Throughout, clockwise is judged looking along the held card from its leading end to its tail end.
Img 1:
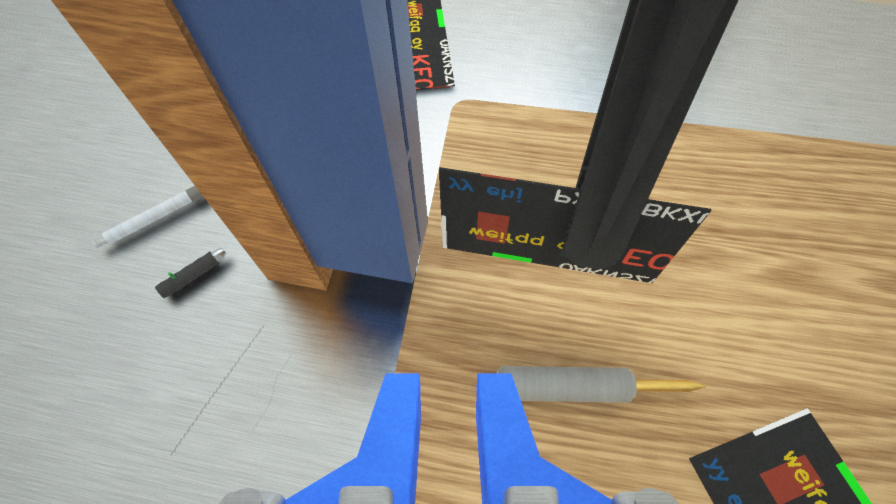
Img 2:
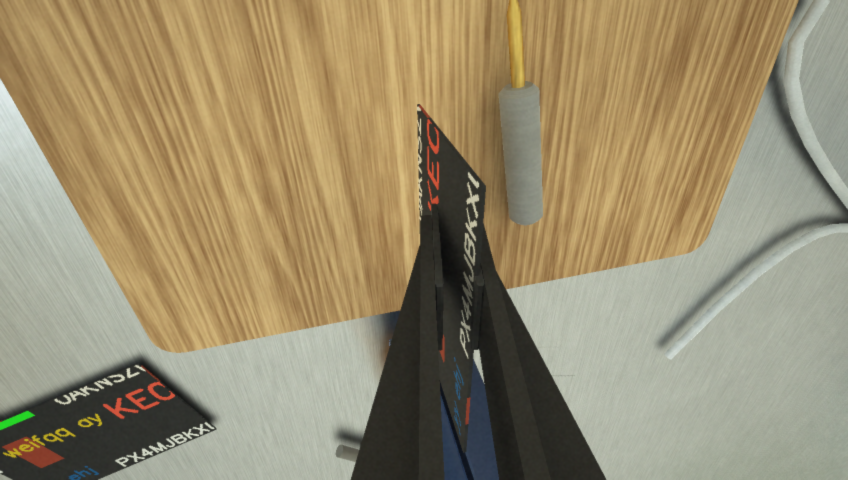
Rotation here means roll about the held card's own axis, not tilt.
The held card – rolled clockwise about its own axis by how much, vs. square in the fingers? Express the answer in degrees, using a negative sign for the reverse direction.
13

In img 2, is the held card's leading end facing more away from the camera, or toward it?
Away

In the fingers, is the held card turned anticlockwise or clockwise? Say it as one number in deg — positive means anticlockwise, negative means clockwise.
-13
